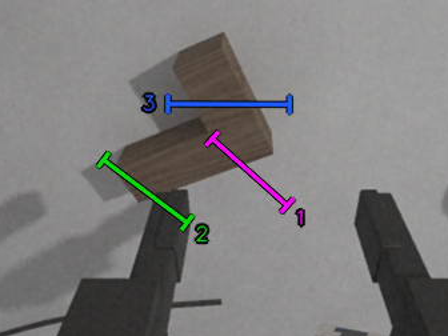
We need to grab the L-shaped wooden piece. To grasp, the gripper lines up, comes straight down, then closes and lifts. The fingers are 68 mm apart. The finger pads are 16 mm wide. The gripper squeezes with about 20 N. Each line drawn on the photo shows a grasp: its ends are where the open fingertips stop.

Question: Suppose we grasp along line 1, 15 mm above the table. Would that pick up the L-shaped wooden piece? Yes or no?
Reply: No
